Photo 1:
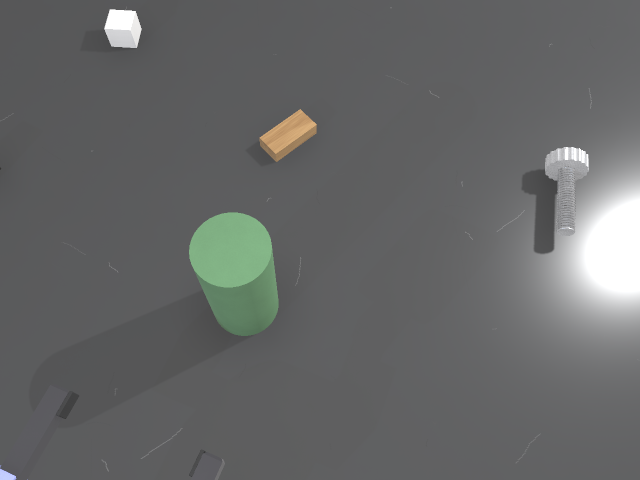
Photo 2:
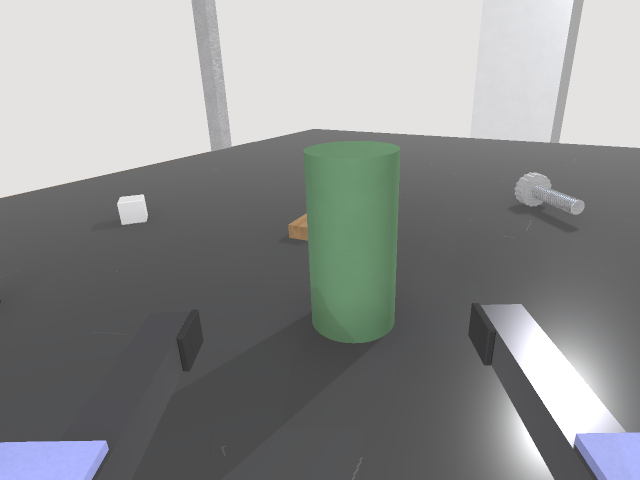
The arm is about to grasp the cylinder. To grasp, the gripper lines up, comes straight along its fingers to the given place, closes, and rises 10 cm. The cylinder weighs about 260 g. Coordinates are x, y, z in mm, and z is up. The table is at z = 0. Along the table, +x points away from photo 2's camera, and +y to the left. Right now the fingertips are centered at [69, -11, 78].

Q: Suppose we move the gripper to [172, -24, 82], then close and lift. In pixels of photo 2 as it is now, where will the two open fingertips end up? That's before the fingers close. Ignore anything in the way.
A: [267, 218] and [432, 213]

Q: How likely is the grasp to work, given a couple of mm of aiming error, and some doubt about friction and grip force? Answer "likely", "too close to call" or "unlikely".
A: unlikely
